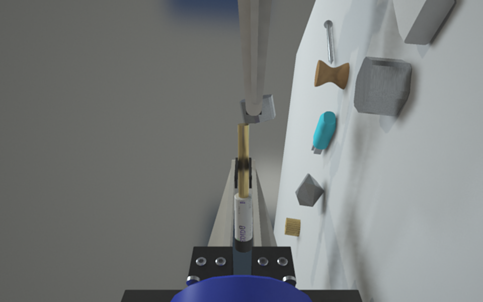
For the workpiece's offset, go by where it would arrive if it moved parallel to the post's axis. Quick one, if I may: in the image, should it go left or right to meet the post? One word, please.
left
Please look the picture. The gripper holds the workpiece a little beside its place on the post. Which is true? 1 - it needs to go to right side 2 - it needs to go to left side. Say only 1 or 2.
2
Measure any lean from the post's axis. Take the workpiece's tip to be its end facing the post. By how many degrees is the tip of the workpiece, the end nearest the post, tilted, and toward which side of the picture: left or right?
11° to the right
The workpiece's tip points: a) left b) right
b
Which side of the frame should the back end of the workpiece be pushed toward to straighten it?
Right
